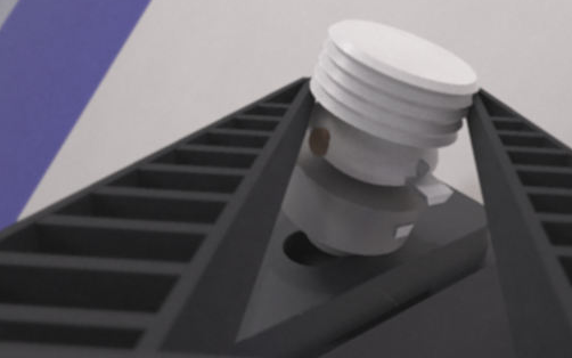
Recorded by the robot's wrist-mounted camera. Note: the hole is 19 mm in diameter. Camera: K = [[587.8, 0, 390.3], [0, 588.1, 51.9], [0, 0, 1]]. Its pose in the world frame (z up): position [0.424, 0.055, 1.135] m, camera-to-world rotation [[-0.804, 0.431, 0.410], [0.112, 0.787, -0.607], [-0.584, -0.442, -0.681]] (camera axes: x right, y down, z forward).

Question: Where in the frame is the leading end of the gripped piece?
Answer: (334, 236)

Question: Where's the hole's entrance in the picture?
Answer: (316, 245)

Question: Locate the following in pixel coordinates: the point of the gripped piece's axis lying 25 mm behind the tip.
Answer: (362, 163)

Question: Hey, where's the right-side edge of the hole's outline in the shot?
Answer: (349, 246)

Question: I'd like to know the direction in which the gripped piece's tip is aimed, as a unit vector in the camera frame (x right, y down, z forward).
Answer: [-0.35, 0.90, 0.26]

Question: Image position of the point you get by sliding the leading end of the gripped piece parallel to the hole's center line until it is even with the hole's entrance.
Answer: (333, 243)

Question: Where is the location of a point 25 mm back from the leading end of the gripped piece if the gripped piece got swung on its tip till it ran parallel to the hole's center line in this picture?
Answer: (338, 157)

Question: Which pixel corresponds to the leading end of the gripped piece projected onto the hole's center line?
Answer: (317, 238)

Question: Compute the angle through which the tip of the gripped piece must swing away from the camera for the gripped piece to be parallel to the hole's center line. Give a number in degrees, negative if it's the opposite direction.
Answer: -2

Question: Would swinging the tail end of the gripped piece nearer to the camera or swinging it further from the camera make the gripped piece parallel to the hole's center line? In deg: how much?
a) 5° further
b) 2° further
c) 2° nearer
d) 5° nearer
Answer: b

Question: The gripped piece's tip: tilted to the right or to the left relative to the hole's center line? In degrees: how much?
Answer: 16° left

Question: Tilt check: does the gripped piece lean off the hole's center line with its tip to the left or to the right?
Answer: left

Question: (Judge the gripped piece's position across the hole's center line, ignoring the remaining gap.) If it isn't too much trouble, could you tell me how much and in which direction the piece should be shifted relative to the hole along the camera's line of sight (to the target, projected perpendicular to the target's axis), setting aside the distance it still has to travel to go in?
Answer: 1.2 mm toward the camera

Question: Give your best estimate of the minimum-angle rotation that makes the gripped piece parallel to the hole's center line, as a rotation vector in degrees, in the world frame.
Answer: [-4, 13, 9]

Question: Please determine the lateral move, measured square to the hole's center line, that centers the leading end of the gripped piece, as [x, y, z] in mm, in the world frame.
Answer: [3.2, 0.5, 3.9]

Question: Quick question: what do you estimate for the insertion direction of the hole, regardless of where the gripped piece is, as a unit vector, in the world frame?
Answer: [0.58, 0.59, -0.56]
